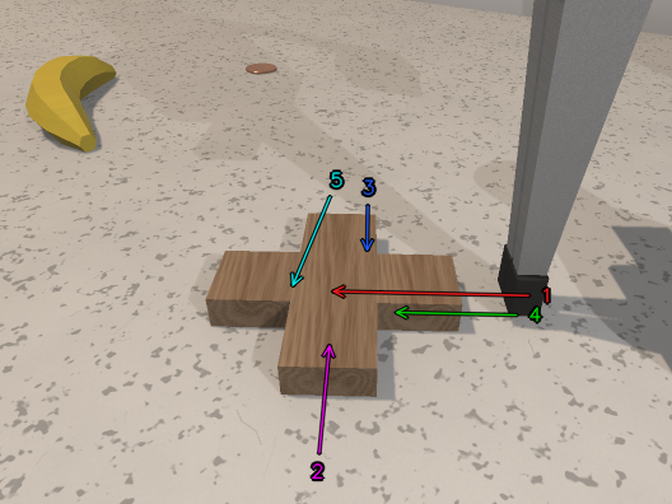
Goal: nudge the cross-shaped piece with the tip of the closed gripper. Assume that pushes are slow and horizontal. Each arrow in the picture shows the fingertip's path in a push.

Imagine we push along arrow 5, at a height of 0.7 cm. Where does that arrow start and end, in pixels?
From [330, 196] to [293, 285]

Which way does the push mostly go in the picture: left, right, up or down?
down

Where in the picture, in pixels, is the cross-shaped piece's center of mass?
[336, 289]

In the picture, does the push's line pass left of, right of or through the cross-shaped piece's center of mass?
Left of it

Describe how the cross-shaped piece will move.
It slides, and turns counterclockwise by about 25° (seen from above).
